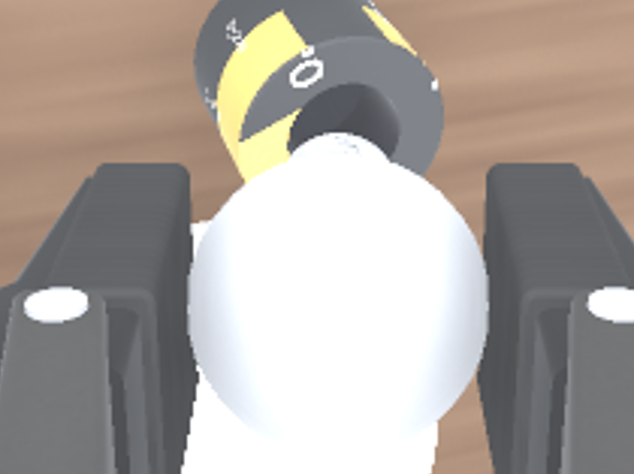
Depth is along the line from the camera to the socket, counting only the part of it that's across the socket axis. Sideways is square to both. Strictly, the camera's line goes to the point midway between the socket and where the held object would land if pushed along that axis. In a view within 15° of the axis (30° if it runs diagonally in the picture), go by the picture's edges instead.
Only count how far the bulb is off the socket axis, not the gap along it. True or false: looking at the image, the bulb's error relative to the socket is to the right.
False
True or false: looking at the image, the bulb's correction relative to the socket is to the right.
True
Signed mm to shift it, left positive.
-3.8 mm
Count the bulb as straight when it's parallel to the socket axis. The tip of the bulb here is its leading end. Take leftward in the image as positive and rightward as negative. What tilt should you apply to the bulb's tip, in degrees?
11°
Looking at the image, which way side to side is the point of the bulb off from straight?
Right
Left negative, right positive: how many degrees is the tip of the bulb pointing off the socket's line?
11°
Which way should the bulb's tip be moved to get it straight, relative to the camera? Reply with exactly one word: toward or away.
toward
